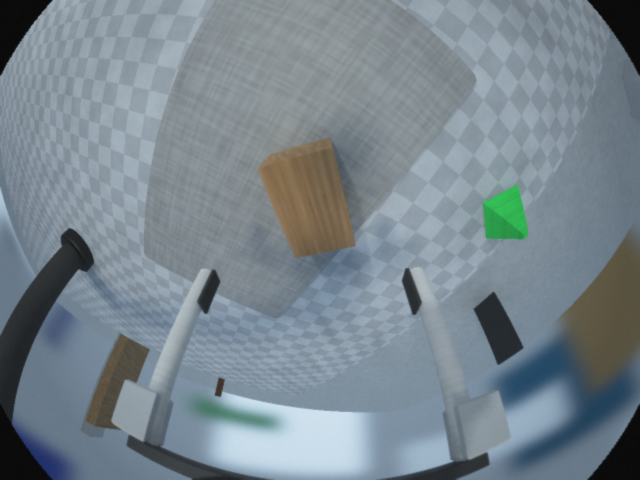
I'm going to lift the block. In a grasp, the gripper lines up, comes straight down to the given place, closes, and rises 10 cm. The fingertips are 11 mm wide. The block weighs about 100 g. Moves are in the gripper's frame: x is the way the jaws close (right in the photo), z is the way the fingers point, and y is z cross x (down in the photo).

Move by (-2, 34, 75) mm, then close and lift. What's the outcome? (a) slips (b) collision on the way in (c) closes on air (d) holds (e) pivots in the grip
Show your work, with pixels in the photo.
Open fingertips: (255, 243) and (371, 241)
Their height above the table: 23 mm
Way in: clear.
The fingers overlap it by 16 mm from their tips.
They meet a corner or a slope.
That's too steep for friction to hold.
Answer: a

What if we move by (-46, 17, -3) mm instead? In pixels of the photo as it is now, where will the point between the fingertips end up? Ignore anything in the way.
(236, 298)

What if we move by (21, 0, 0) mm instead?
(345, 276)
